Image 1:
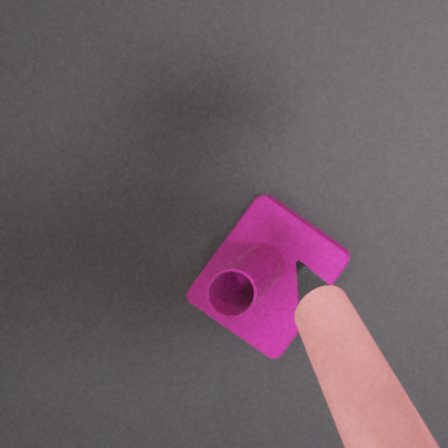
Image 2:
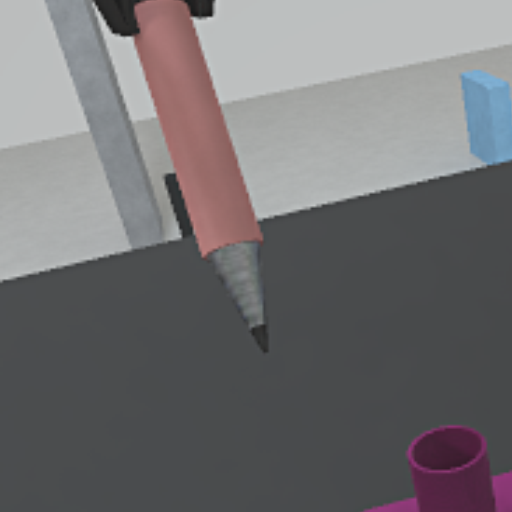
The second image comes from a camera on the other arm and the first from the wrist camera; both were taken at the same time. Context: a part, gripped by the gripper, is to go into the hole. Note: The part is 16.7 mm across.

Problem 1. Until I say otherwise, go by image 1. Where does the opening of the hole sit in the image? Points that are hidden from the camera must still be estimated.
[231, 293]
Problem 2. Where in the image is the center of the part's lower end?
[298, 262]
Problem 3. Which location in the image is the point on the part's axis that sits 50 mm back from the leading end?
[345, 356]
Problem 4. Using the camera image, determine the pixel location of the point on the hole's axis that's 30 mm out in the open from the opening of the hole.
[197, 324]
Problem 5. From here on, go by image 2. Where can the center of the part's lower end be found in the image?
[266, 352]
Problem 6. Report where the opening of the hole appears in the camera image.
[446, 448]
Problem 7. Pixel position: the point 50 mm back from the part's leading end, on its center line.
[210, 176]
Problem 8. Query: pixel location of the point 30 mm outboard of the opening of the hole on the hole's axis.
[430, 355]
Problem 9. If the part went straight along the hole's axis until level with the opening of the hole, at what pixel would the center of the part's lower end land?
[294, 452]
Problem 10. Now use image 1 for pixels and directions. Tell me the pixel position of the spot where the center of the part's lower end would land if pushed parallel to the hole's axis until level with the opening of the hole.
[317, 239]
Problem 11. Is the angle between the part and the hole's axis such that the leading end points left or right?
left
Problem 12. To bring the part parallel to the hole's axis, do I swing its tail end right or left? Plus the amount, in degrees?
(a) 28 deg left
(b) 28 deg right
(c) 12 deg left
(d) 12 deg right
a
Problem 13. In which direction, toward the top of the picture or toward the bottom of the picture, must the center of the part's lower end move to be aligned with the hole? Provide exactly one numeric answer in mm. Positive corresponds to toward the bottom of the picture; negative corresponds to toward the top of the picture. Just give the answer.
24
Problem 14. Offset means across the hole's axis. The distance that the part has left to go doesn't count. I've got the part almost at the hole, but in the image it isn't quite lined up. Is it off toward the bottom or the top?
top
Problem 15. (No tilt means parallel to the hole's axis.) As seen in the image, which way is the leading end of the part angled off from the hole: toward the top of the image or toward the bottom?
top
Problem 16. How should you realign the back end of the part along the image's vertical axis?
Tilt it up
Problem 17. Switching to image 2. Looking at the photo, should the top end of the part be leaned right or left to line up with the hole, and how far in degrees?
Right, 5°
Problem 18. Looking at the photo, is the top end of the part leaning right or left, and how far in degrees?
Left, 5°
